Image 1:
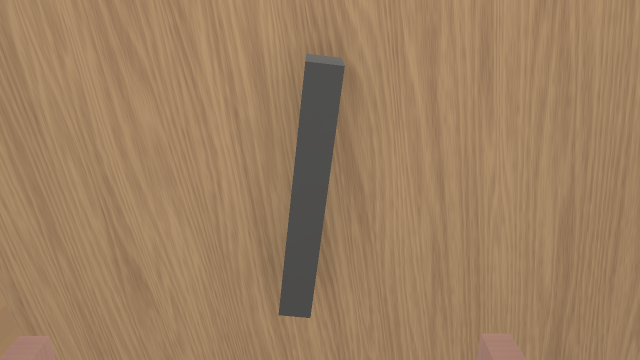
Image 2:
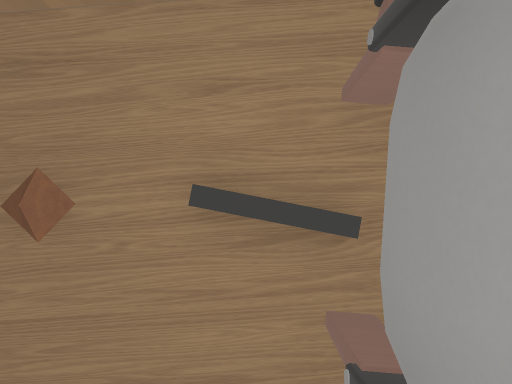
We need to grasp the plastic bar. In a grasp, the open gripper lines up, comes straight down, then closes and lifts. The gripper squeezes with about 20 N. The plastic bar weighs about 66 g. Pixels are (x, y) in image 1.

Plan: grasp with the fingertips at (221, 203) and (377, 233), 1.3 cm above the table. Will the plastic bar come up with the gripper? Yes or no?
Yes
